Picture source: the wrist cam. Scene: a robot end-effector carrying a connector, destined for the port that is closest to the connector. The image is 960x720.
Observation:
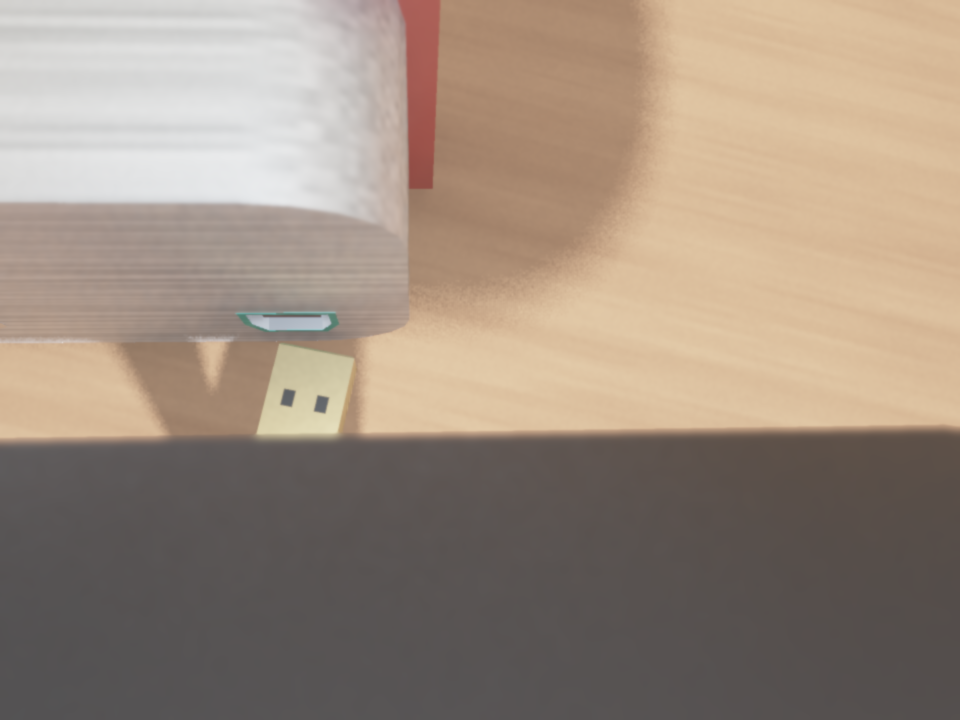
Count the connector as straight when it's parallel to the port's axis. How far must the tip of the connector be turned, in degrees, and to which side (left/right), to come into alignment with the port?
13 degrees, left

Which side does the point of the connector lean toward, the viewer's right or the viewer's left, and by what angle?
The viewer's right, 13°

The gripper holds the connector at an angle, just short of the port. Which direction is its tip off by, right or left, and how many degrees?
Right, 13 degrees

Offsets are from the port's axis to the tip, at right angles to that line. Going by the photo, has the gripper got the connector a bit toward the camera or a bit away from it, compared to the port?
A bit toward the camera, 2.6 mm.

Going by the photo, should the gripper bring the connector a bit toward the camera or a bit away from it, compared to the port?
A bit away from the camera, 2.6 mm.

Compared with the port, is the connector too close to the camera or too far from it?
Too close

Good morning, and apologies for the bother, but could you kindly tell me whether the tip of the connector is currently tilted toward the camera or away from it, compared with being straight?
Away

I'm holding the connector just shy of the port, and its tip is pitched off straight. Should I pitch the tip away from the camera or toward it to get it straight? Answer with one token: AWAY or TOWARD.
TOWARD

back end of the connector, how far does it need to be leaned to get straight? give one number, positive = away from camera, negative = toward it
+3°

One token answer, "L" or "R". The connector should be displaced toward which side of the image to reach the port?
L
